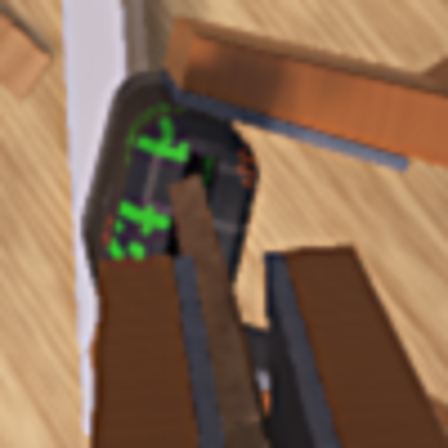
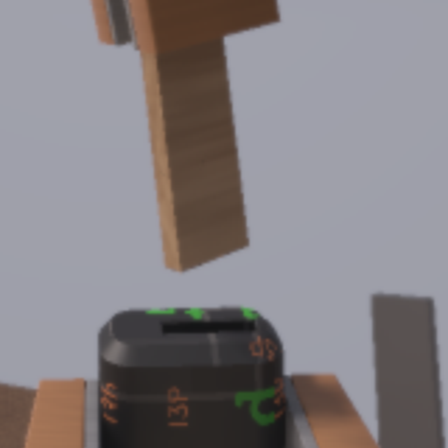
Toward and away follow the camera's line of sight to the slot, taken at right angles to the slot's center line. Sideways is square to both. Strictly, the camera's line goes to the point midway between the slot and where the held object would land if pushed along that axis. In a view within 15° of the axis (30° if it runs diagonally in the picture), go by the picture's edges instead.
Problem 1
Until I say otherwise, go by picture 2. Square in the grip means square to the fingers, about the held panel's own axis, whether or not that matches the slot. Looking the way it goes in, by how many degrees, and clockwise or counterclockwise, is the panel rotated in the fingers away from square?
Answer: It's rotated 16° counterclockwise away from square.
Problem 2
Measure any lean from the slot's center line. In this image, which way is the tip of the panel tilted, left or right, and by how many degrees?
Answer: Right, 6 degrees
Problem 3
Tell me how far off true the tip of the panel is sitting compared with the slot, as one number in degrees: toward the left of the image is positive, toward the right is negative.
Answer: -6°
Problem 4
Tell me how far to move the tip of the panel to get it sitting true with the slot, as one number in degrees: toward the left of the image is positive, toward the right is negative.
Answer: 6°
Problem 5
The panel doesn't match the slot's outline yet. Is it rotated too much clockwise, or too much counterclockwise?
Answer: It's rotated too much counterclockwise.
